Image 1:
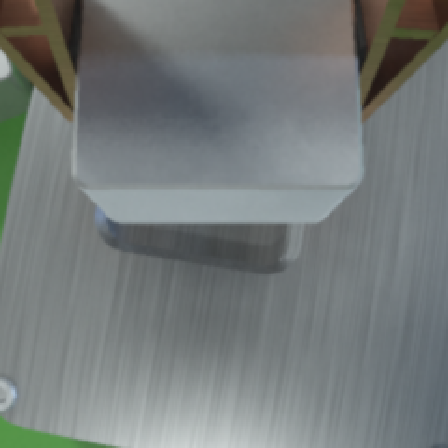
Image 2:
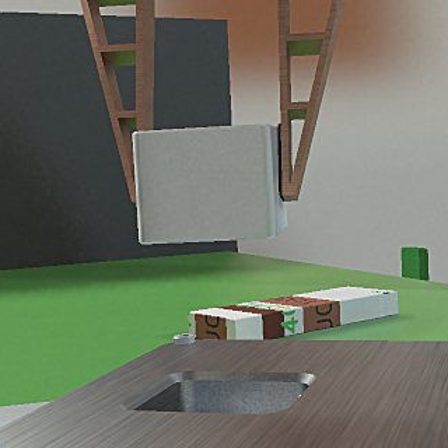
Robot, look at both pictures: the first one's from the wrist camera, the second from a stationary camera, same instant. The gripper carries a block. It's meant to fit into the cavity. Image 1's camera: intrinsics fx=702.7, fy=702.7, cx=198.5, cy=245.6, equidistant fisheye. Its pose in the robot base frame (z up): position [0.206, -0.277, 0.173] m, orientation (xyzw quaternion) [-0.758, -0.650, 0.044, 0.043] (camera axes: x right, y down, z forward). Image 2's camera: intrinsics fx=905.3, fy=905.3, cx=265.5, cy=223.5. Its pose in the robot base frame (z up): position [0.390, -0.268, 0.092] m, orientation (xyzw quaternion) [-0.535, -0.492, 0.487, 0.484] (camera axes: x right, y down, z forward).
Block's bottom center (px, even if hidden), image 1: (216, 116)
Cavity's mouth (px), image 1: (208, 161)
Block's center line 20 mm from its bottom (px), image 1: (217, 65)
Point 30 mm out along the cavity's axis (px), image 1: (209, 114)
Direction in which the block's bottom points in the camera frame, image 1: [0.02, 0.11, 0.99]
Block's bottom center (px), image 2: (217, 235)
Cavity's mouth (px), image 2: (222, 390)
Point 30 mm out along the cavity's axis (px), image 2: (216, 266)
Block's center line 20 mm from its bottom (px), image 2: (212, 150)
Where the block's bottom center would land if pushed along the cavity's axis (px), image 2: (224, 392)
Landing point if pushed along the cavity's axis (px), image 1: (214, 174)
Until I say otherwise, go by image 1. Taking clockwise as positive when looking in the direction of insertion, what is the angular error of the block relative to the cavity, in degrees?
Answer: -9.1°
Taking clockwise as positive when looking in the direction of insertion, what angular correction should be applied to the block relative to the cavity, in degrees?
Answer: 9.1°
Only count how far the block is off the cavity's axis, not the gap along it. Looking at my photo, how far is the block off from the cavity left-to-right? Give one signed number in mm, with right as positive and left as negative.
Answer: +1 mm
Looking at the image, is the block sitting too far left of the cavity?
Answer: No
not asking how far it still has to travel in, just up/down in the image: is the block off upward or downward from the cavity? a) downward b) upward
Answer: a
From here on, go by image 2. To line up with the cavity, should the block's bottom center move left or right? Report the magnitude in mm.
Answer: Left, 1 mm
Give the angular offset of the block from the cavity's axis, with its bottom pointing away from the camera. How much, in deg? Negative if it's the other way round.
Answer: +0.6
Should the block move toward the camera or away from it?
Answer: away
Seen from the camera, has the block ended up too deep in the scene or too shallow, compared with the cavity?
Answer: Too shallow
